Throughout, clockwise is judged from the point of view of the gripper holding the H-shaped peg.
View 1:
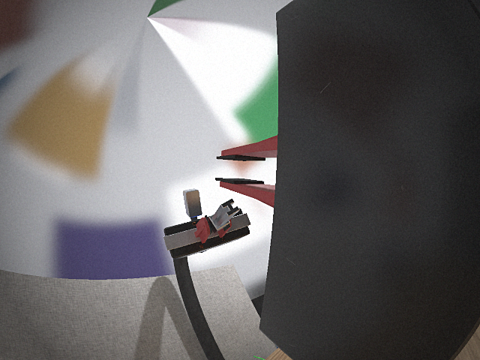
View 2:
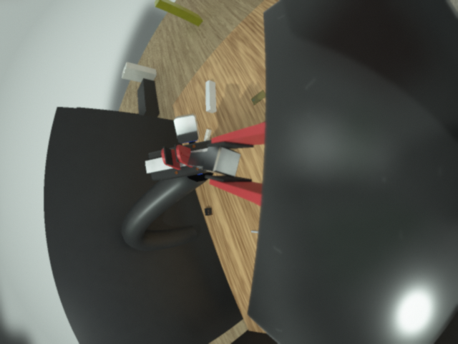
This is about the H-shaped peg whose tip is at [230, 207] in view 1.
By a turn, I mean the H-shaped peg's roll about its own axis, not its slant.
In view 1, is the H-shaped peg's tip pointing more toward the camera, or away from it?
Toward
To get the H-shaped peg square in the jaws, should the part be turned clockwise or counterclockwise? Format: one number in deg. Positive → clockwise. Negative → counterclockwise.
-14
